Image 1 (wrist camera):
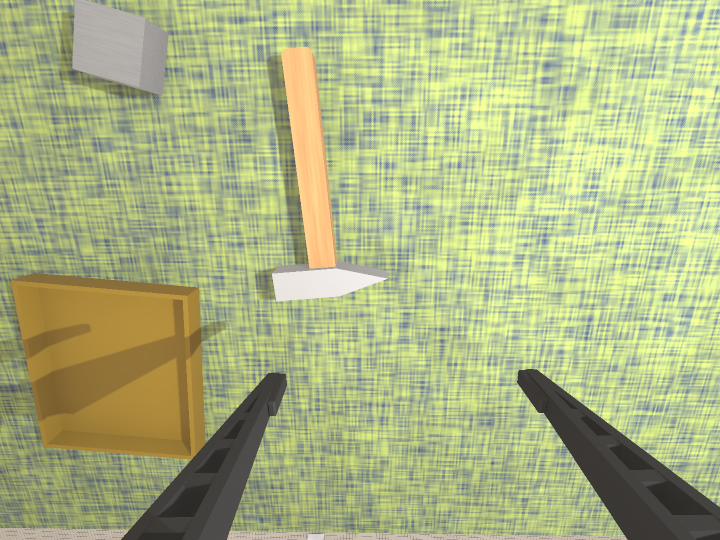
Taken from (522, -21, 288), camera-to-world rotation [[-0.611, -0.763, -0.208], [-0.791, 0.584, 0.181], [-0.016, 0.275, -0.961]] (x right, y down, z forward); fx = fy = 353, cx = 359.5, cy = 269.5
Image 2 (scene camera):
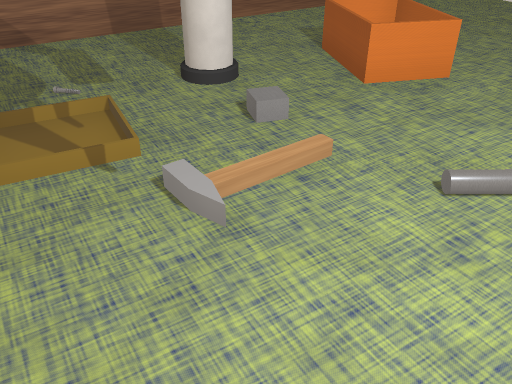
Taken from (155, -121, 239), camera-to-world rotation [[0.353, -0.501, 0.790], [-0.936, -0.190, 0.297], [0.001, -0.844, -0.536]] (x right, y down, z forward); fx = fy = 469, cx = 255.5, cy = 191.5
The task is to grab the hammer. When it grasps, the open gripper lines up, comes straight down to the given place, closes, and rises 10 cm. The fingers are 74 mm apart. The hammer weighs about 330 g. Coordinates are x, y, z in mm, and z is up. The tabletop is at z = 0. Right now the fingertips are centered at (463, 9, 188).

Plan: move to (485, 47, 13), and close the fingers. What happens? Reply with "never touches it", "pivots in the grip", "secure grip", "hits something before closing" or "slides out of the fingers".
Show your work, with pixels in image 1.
Open fingertips: (280, 261) and (372, 259)
Their height above the table: 13 mm
Way in: clear.
The fingers overlap it by 4 mm from their tips.
Width at the pads: 20 mm
Once gripped, the pads press on it head-on.
Weight: about 330 g
Center of mass: (320, 268), 7 mm horizontally from the middle of where it's gripped
The pads can hold that.
Answer: secure grip
